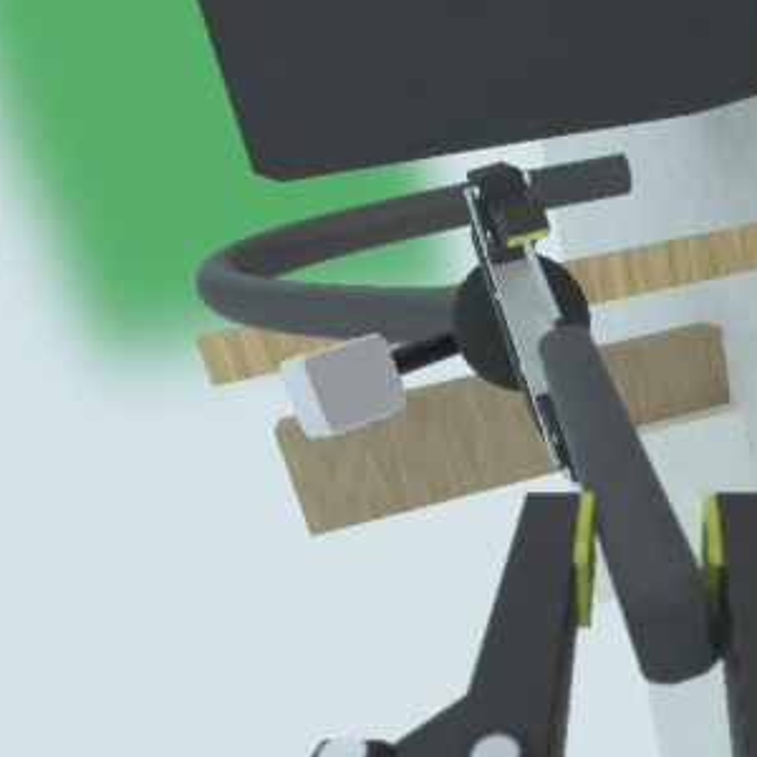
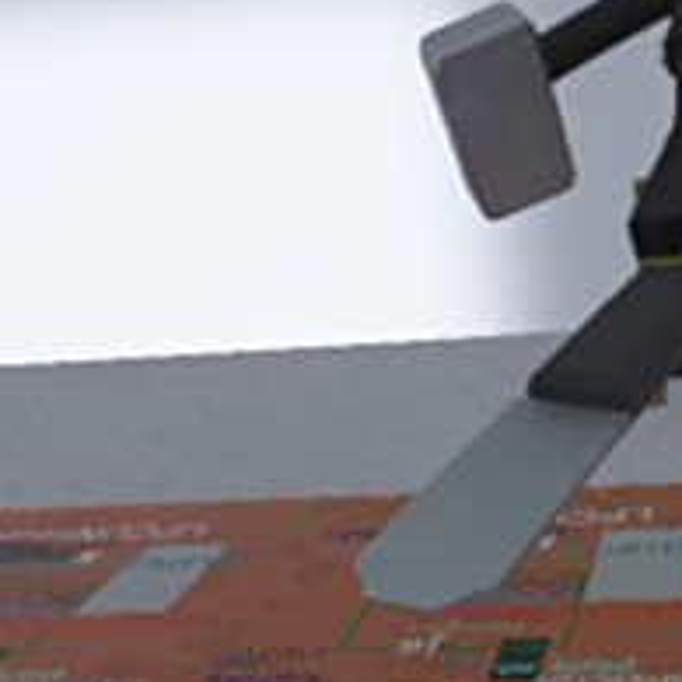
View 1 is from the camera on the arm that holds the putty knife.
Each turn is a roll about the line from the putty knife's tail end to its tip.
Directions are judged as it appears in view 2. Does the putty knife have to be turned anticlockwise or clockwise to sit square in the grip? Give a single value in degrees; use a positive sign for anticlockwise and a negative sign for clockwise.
+12
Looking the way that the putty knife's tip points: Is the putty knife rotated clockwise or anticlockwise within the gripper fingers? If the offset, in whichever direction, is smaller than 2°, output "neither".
Anticlockwise
